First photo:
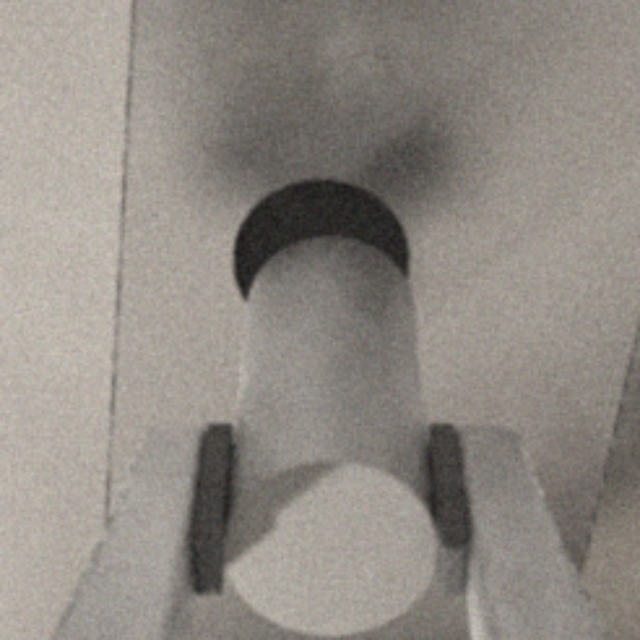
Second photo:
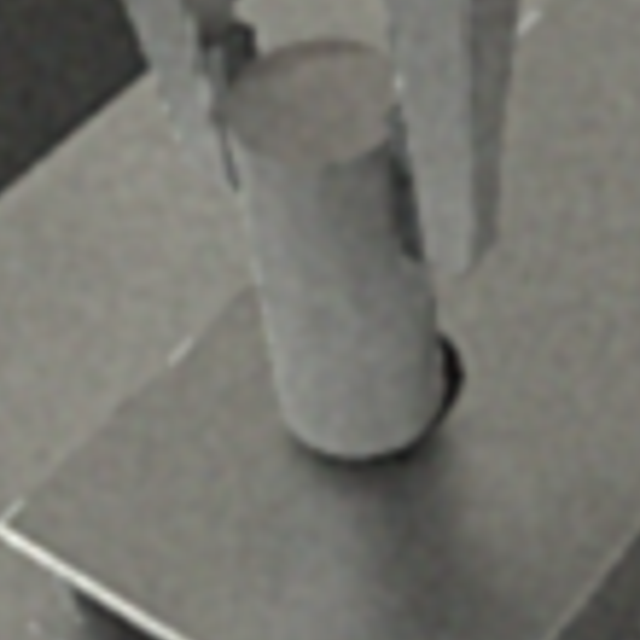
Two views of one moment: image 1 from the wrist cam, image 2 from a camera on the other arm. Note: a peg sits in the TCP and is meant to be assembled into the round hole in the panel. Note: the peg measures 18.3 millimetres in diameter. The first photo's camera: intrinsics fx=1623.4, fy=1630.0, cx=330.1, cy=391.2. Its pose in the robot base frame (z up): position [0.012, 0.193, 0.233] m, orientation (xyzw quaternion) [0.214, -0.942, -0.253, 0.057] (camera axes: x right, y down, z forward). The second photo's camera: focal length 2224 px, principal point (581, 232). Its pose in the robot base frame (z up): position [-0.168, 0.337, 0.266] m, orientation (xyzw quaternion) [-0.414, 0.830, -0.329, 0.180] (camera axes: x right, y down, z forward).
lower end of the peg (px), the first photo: (330, 312)
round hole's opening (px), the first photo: (321, 262)
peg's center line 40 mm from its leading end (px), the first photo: (330, 523)
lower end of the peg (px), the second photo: (362, 391)
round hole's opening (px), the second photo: (378, 378)
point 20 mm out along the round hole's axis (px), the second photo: (361, 257)
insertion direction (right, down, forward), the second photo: [0.03, 0.69, 0.72]
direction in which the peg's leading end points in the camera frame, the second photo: [0.03, 0.69, 0.72]
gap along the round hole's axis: 0.0031 m
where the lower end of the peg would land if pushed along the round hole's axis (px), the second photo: (365, 409)
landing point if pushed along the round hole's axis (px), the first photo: (330, 300)

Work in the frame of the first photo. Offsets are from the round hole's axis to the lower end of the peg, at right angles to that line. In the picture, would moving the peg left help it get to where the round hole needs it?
Yes

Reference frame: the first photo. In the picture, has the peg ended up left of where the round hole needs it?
No

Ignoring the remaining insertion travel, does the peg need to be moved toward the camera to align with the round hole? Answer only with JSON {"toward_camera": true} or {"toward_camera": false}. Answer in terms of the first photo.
{"toward_camera": true}

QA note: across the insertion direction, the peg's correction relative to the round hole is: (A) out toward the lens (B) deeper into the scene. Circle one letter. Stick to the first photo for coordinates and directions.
A

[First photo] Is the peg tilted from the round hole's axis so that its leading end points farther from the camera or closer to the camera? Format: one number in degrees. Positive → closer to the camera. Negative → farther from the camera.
0
